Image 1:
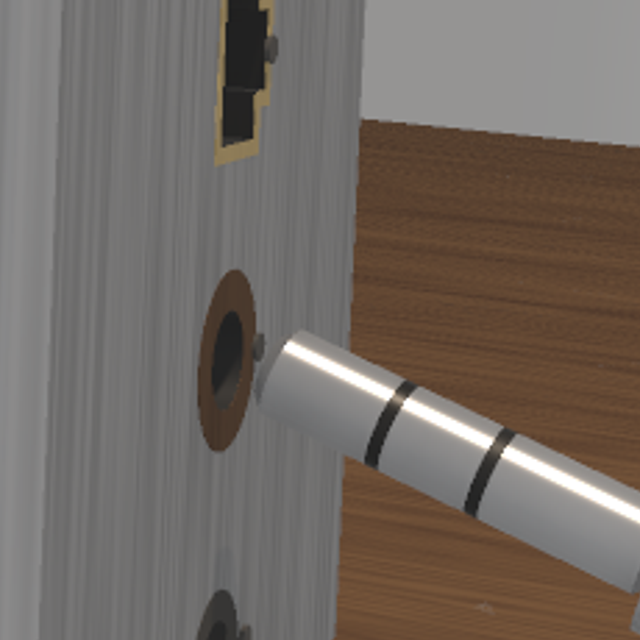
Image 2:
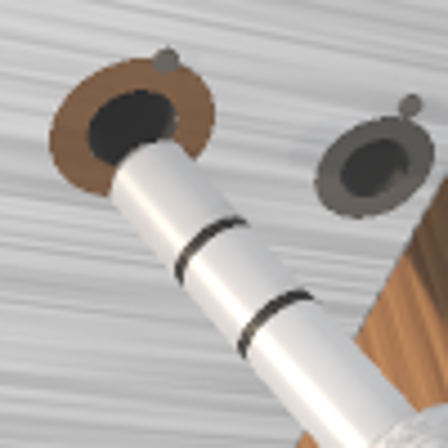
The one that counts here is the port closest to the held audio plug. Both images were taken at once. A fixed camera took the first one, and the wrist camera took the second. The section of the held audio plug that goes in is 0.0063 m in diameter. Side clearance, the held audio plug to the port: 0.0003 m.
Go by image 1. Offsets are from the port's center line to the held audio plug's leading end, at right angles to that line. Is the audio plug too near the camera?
Yes
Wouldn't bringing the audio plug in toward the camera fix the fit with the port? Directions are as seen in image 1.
No
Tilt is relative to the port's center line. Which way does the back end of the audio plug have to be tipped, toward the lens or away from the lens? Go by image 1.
Toward the lens
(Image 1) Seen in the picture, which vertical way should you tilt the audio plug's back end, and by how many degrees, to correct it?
Up, 20°
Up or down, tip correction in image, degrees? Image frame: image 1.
Down 20°
